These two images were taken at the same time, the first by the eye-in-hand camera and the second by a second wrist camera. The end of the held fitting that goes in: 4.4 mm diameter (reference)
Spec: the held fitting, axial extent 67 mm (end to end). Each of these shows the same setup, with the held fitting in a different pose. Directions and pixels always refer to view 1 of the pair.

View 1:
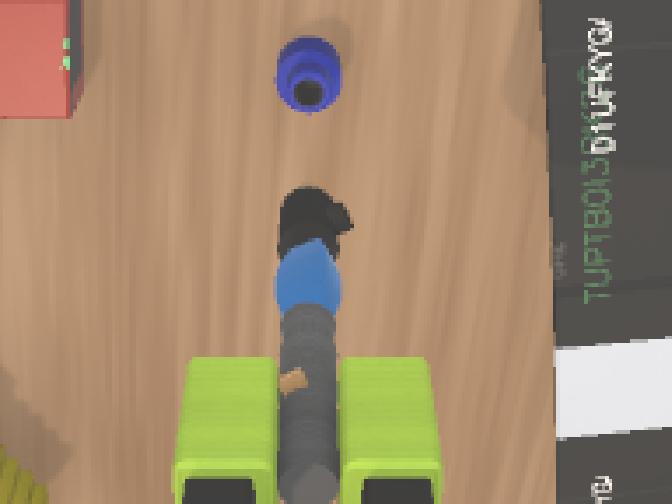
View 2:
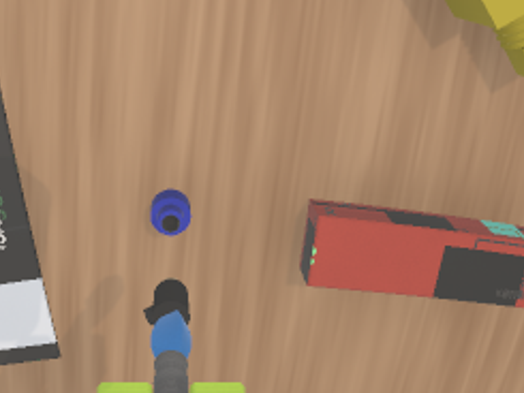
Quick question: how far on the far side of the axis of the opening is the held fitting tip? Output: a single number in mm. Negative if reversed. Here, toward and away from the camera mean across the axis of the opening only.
0
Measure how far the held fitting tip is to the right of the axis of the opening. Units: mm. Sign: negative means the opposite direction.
0
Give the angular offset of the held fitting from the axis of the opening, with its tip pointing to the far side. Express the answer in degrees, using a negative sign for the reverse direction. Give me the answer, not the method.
0
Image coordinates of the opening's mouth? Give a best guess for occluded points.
x=308, y=93

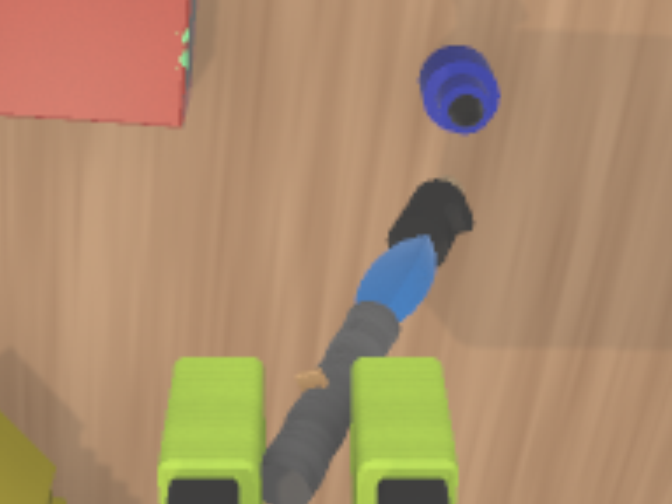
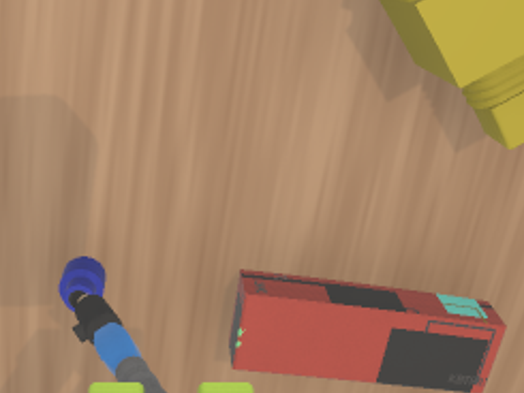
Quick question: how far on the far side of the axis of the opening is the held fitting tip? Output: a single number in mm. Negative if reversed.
5
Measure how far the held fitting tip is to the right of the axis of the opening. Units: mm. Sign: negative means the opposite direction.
-6
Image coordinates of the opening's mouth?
x=466, y=111

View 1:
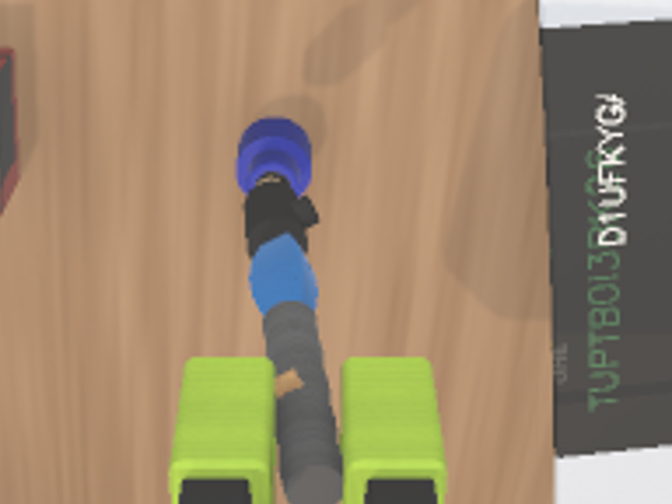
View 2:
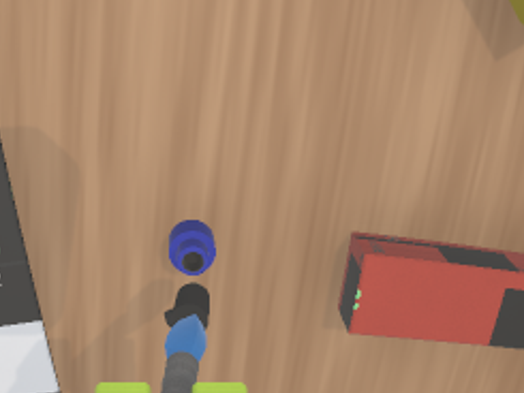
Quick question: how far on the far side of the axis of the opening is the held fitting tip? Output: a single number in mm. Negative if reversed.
-3
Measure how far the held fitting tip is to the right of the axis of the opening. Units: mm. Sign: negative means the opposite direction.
0
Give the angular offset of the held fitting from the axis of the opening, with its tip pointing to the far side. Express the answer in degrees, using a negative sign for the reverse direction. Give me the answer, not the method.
-1
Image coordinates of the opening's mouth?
x=272, y=187

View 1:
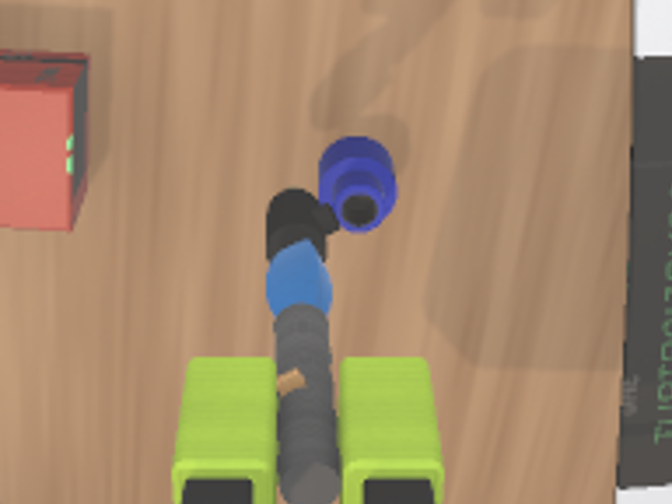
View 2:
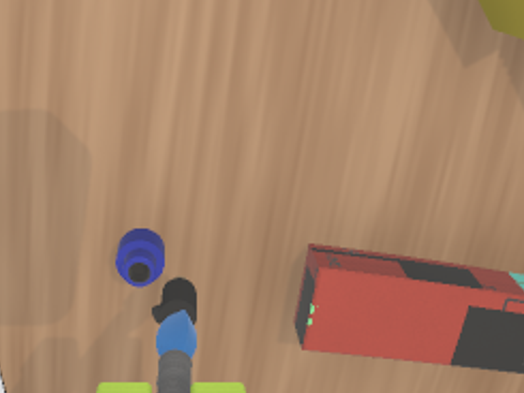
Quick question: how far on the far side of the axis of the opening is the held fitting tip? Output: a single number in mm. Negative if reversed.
-3
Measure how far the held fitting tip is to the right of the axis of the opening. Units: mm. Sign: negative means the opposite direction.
-9
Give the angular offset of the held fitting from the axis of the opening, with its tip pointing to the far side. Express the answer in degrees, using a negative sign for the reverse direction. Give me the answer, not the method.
0
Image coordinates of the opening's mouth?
x=359, y=210

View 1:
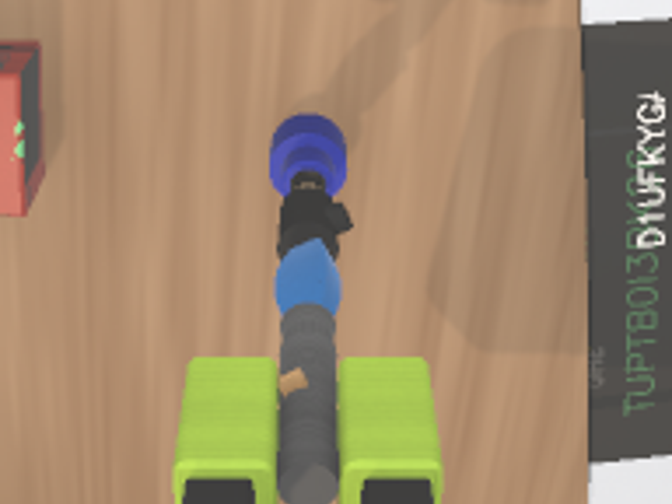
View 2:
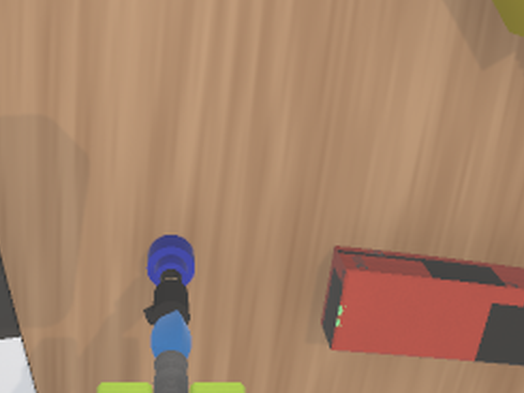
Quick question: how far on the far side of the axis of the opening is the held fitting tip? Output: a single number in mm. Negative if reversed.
0
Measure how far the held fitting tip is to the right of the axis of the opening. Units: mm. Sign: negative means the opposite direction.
0
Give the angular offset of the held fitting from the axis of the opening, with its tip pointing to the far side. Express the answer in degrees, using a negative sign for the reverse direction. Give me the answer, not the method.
0
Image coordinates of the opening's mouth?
x=308, y=185
